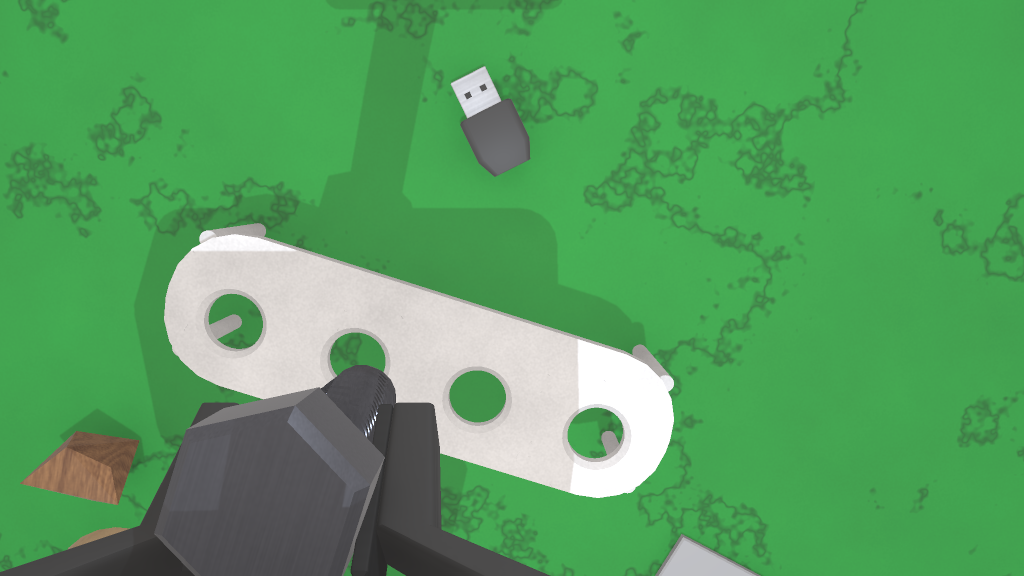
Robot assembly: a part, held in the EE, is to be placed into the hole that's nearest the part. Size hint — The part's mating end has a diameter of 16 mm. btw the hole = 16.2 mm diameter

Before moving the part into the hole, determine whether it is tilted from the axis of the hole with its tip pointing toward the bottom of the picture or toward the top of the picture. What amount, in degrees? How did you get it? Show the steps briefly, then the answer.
Tip at (363, 396)
50 mm back along its center line: (305, 461)
If it were straight, that would be at (296, 494)
The difference has a component of 32.0 px toward the top of the picture
At about 5.8 px/mm, that's 32.0 / 5.8 = 5.5 mm
Its back end leans asin(5.5 / 50) = 6° that way, so its tip points toward the bottom of the picture
Answer: 6° down
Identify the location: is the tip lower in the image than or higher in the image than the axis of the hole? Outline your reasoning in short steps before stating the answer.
Tip at (363, 396), hole at (355, 362)
Gap along the axis ≈ 24.7 mm
Pushed straight in, it lands at (382, 368)
Its miss has a component of 6.0 px toward the bottom of the picture
Scale that way ≈ 3.52 px/mm
Offset = 6.0 / 3.52 = 1.7 mm
Answer: Lower
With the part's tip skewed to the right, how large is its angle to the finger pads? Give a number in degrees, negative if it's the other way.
-2
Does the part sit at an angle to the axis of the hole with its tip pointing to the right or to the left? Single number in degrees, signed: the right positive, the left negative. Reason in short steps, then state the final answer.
Tip at (363, 396)
50 mm back along its center line: (305, 461)
If it were straight, that would be at (296, 494)
The difference has a component of 10.4 px to the right
At about 6.13 px/mm, that's 10.4 / 6.13 = 1.7 mm
Its back end leans asin(1.7 / 50) = 2° that way, so its tip points to the left
Answer: -2
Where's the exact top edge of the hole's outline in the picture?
(354, 333)
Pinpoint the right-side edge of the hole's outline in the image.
(384, 362)
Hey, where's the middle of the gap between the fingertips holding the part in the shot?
(325, 427)
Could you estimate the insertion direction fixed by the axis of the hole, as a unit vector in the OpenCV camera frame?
[0.00, -0.15, 0.99]
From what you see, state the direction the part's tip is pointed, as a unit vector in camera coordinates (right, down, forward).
[-0.03, -0.04, 1.00]
